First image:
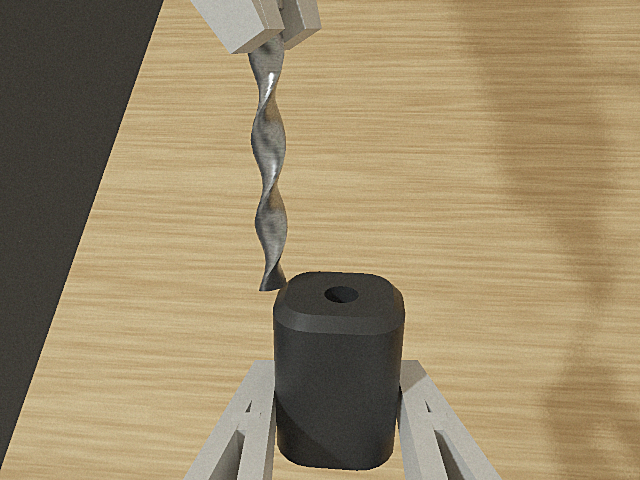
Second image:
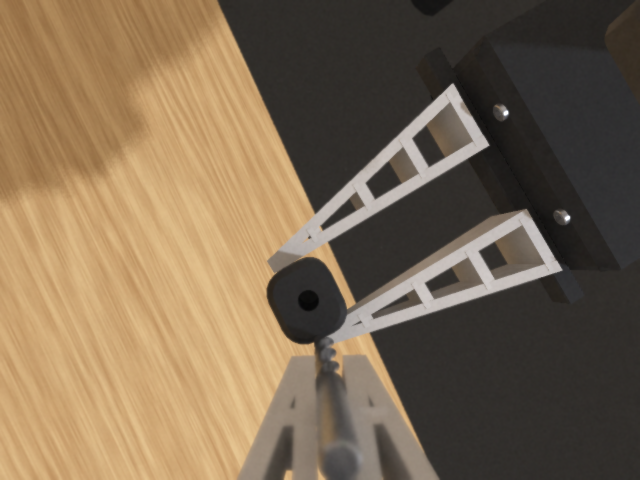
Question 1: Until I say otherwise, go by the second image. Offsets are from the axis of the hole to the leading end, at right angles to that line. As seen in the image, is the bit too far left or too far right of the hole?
Too far right
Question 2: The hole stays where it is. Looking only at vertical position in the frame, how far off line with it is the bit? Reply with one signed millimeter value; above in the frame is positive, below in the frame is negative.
-10.6 mm
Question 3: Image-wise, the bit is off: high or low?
Low
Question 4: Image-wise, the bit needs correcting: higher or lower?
Higher
